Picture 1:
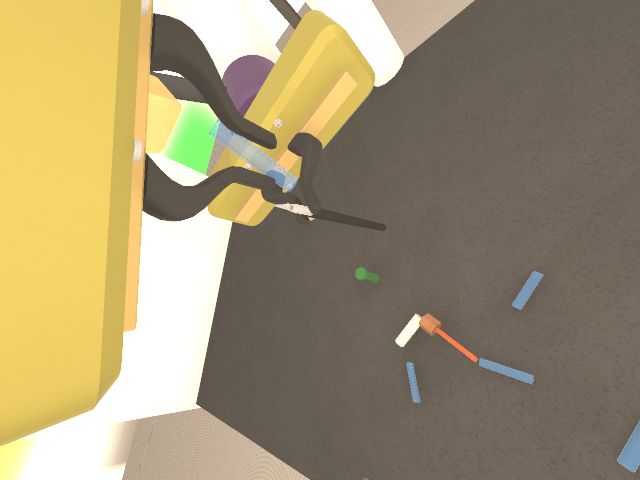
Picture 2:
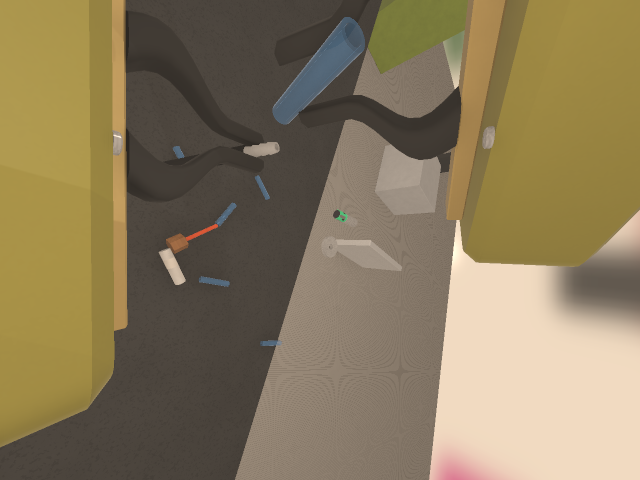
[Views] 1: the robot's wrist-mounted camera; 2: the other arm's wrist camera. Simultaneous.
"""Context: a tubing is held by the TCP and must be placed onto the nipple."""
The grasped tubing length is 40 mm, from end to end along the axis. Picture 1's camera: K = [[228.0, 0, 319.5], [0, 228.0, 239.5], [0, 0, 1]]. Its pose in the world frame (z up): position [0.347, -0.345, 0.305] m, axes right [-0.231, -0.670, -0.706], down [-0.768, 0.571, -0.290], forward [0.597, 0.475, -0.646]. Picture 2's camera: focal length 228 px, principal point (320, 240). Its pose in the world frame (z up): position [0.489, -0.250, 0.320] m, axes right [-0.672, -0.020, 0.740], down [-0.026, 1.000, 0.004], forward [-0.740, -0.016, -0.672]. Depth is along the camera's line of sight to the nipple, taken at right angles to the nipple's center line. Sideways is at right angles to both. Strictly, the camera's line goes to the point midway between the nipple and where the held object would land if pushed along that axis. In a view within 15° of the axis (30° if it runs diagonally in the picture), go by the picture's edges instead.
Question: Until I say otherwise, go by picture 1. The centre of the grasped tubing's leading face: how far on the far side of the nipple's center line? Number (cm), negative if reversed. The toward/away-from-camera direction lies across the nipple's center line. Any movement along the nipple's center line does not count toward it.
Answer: -0.2
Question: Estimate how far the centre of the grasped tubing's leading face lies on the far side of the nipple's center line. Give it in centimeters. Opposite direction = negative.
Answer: -0.2
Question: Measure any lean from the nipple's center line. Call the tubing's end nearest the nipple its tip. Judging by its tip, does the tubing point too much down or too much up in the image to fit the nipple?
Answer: down
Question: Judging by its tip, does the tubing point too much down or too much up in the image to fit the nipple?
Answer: down
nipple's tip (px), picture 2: (276, 147)
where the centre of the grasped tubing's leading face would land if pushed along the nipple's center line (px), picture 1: (299, 187)
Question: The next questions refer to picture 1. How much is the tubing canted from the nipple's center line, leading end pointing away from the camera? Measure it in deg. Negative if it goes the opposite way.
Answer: -24
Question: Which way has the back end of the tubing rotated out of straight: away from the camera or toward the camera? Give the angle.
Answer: Away from the camera, 24°
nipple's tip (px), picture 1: (291, 207)
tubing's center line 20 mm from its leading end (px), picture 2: (309, 83)
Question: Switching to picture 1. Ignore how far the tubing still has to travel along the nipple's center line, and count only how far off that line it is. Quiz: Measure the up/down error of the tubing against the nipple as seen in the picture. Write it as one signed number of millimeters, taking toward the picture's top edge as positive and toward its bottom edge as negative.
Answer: +11 mm
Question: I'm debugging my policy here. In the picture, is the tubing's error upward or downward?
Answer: Upward
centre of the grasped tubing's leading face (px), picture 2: (281, 114)
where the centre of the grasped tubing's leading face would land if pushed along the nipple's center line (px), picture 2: (270, 117)
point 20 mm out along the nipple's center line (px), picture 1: (260, 200)
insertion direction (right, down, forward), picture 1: [0.60, 0.04, 0.80]
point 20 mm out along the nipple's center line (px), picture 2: (321, 138)
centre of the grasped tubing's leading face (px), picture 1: (292, 185)
